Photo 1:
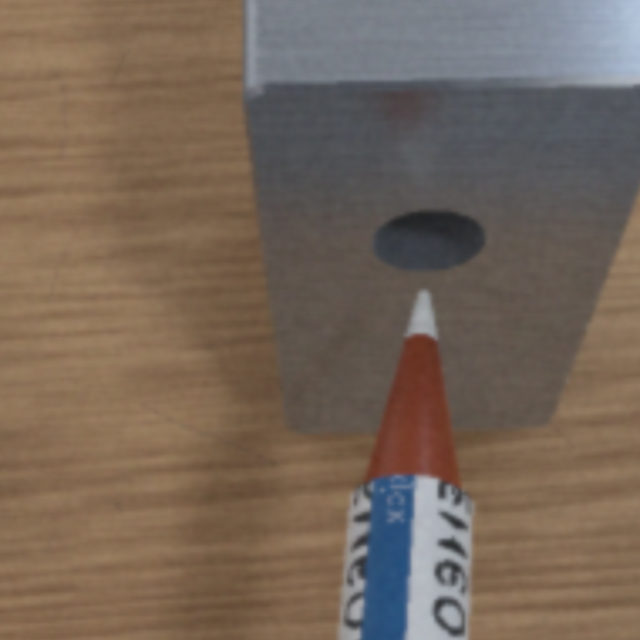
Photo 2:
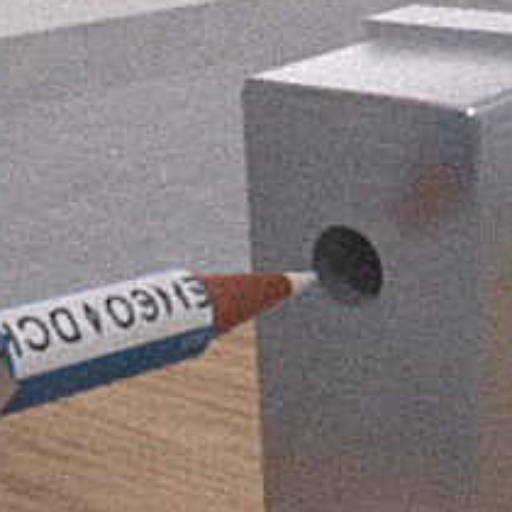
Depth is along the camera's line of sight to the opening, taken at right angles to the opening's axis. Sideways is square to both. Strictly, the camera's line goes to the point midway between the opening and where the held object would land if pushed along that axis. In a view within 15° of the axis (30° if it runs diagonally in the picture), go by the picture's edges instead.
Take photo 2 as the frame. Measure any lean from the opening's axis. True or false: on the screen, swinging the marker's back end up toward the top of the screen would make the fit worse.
True
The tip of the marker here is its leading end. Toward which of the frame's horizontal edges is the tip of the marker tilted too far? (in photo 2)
Toward the bottom edge
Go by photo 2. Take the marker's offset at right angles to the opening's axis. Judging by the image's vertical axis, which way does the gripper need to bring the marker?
Down
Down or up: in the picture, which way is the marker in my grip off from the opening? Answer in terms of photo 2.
up
